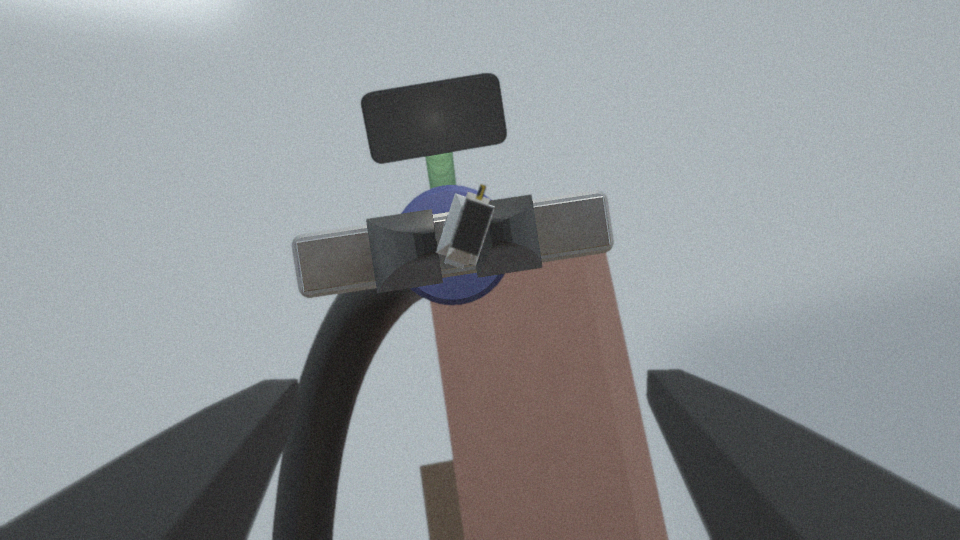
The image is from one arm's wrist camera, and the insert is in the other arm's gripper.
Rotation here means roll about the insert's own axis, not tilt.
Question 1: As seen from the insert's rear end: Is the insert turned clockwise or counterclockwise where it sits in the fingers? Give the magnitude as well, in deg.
counterclockwise, 26.7°
